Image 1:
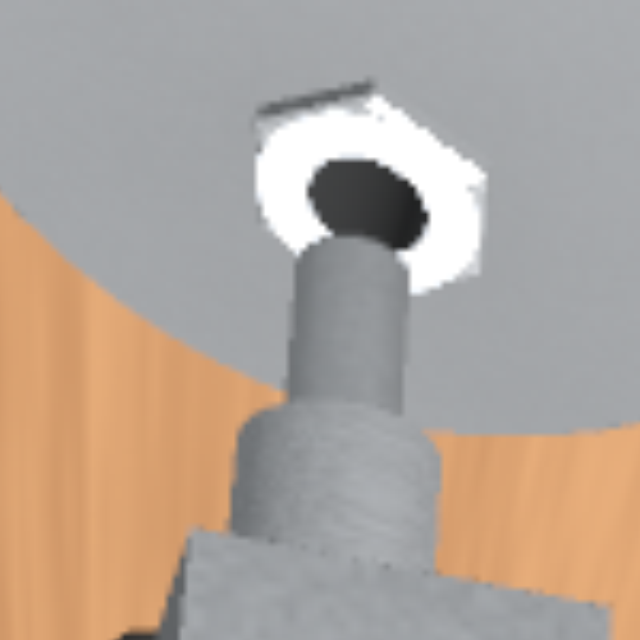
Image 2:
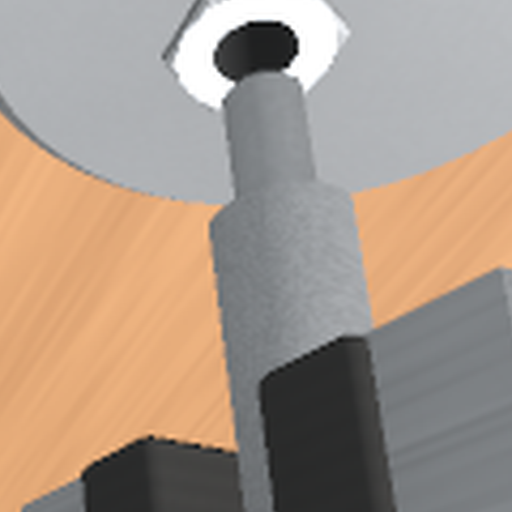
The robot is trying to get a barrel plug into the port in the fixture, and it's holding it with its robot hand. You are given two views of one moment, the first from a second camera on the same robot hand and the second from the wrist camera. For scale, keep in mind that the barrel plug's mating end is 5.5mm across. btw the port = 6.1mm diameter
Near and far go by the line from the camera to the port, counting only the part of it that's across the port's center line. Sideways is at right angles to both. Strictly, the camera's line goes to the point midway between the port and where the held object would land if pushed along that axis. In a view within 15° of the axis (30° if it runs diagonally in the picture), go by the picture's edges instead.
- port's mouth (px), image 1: (368, 206)
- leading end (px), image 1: (354, 256)
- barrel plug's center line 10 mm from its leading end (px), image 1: (341, 436)
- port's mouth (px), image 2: (255, 52)
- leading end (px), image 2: (260, 85)
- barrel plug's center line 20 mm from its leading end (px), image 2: (296, 332)
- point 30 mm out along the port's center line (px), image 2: (285, 374)
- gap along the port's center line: 3.5 mm
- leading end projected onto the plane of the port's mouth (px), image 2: (257, 53)
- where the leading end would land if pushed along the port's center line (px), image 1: (371, 207)
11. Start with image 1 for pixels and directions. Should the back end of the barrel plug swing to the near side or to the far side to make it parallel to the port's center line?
near side
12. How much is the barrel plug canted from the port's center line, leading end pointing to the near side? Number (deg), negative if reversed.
8
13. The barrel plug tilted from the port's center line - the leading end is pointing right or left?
left
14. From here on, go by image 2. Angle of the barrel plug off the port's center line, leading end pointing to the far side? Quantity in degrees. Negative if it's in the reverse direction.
-14
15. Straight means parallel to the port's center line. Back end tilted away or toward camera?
away
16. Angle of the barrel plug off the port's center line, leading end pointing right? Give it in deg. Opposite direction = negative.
-2
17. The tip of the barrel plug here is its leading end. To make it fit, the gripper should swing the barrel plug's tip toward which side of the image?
Right
